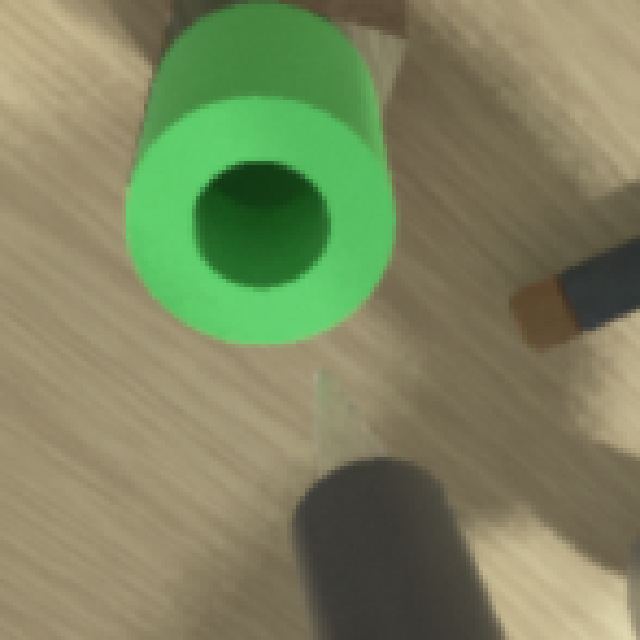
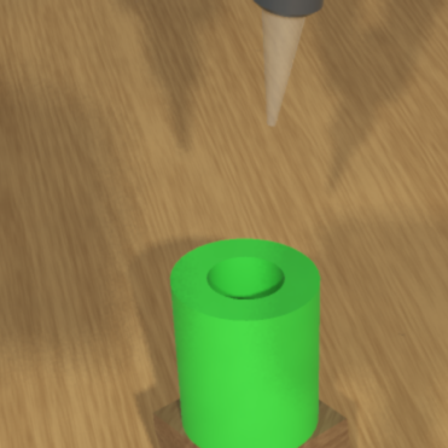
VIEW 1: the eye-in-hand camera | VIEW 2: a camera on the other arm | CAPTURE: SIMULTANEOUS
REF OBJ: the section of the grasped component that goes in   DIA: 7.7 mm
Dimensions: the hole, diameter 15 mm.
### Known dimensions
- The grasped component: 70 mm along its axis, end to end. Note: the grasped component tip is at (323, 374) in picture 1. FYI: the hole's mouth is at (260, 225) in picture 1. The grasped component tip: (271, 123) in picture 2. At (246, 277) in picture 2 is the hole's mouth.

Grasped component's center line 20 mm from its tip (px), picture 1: (363, 501)
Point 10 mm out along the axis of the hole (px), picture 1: (259, 265)
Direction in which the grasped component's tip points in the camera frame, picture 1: [-0.16, -0.47, 0.87]
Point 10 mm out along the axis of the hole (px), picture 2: (244, 233)
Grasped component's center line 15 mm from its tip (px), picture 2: (280, 45)
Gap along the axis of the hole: 34 mm
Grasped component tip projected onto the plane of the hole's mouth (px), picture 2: (274, 284)
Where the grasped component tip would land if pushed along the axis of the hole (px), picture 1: (315, 218)
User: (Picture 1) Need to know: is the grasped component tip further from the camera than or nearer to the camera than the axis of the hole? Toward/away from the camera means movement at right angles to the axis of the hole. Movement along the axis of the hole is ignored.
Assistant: Nearer
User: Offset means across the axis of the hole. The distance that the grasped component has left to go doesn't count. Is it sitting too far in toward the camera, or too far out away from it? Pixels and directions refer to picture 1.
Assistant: Too far in toward the camera
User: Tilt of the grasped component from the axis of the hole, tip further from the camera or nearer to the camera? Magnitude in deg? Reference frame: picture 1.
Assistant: 0.1 degrees further
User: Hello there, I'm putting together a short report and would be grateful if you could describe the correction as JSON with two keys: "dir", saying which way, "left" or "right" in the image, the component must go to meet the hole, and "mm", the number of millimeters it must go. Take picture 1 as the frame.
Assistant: {"dir": "left", "mm": 6}
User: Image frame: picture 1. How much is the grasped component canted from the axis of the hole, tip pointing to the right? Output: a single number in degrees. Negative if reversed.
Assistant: -7.4
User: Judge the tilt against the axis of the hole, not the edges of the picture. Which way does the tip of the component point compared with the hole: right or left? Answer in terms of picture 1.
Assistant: Left
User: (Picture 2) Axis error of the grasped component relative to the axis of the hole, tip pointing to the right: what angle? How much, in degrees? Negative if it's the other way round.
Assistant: -6.3
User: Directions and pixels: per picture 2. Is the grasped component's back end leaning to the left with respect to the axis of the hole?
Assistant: No
